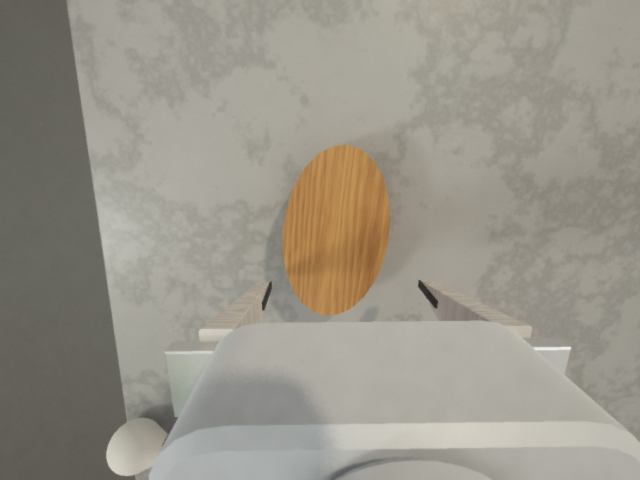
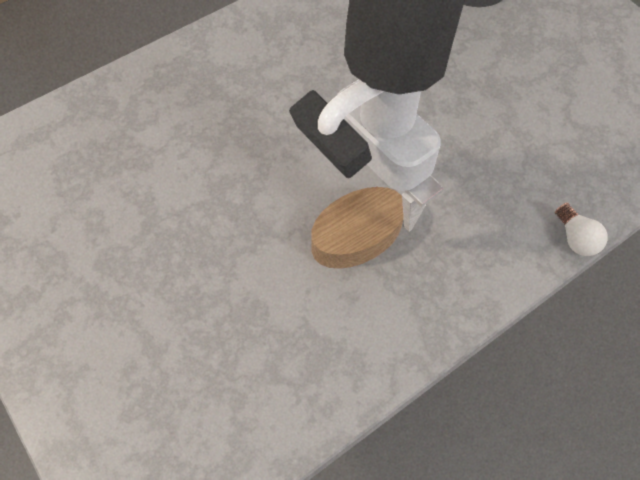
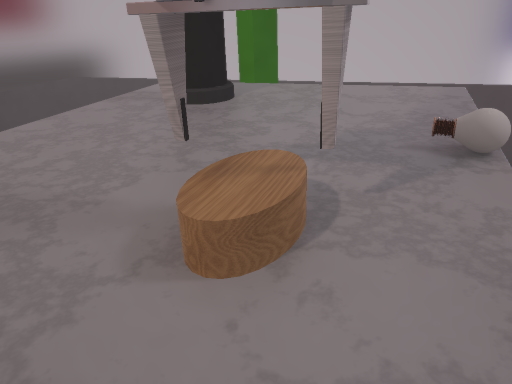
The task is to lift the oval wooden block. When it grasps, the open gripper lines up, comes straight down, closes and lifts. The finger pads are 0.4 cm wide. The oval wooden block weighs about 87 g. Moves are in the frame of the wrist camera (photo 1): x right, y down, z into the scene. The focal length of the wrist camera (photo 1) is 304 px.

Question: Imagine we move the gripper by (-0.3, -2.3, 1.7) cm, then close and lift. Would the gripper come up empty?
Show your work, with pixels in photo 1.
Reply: Open fingertips: (271, 242) and (404, 241)
Their height above the table: 1.9 cm
Way in: clear.
The fingers overlap it by 1.1 cm from their tips.
Width at the pads: 5.9 cm
Once gripped, the pads press on it about 5° from head-on.
Weight: about 87 g
Center of mass: (334, 230), 0.6 cm horizontally from the middle of where it's gripped
The pads can hold that.
Answer: No

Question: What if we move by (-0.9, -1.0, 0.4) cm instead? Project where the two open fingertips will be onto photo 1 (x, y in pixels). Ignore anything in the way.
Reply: (256, 266) and (399, 265)

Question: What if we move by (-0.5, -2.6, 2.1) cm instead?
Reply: (269, 237) and (399, 236)
